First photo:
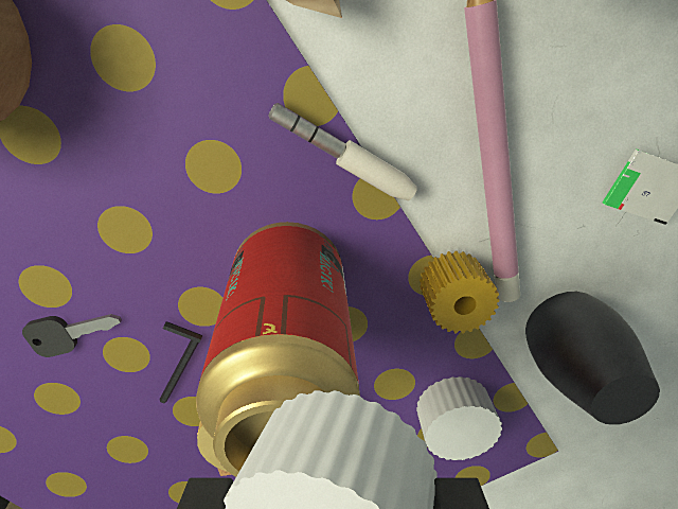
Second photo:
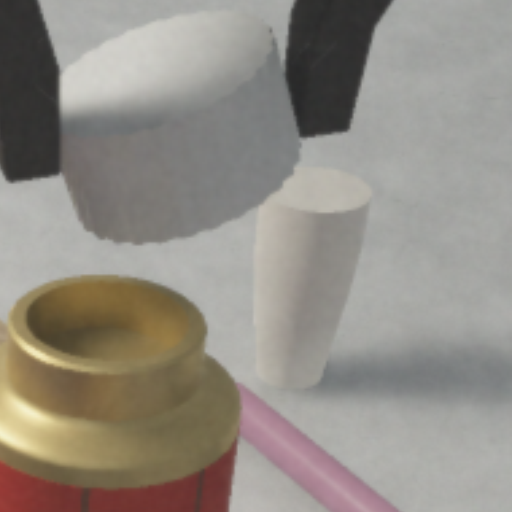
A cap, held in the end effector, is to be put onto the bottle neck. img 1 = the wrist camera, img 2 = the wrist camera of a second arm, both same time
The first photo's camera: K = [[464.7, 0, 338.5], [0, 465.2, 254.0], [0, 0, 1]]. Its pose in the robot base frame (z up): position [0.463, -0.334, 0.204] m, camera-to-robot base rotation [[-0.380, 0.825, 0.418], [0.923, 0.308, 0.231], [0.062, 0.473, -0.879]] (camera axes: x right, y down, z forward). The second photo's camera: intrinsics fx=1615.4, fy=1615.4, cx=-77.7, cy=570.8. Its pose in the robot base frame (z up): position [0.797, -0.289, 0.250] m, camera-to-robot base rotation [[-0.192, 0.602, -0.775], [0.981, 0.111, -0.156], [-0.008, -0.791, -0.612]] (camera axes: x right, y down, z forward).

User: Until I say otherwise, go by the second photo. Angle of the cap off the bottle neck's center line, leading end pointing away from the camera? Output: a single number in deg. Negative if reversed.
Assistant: 5

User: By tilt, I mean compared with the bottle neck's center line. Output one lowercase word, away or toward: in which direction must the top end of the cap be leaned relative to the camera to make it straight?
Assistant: away

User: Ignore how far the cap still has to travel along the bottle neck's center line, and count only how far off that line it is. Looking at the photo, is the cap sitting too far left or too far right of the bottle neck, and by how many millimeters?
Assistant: Too far right, 11.1 mm

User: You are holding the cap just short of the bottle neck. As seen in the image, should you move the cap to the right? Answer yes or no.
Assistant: No

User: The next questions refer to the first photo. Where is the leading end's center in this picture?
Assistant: [347, 460]

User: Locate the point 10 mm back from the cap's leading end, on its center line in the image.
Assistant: [333, 501]

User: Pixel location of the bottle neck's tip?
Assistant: [276, 448]

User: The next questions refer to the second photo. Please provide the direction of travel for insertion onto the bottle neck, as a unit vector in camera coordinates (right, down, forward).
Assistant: [0.01, 0.79, 0.61]

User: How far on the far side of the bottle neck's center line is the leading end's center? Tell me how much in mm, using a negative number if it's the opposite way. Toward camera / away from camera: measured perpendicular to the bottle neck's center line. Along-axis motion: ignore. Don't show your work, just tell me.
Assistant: 20.0

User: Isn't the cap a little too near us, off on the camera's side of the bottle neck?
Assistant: No

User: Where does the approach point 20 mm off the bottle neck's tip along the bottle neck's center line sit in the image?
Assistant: [114, 205]

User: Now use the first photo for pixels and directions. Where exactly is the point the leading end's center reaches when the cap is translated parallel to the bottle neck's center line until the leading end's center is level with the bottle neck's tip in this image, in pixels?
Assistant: [342, 402]

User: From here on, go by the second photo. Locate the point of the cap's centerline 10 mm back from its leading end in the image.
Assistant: [170, 125]

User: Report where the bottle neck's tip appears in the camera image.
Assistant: [106, 319]

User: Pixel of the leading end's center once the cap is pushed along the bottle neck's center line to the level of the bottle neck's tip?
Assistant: [177, 267]

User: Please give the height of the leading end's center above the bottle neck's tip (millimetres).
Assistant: 16.4

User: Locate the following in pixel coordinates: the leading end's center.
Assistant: [186, 178]

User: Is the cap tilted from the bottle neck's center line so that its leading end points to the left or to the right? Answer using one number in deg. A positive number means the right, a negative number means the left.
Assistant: 20

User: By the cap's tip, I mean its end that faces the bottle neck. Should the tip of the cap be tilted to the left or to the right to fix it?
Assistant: The tip should be tilted to the left.

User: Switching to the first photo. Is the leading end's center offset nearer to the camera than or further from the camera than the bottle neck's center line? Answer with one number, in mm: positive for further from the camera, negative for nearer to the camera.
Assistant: -15.5

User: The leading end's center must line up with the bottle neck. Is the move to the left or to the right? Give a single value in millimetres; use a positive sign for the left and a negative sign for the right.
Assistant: 16.7

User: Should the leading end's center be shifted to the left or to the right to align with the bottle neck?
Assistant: Left

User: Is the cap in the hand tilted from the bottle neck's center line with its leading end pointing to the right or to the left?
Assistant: Right

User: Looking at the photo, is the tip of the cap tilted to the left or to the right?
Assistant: To the right.
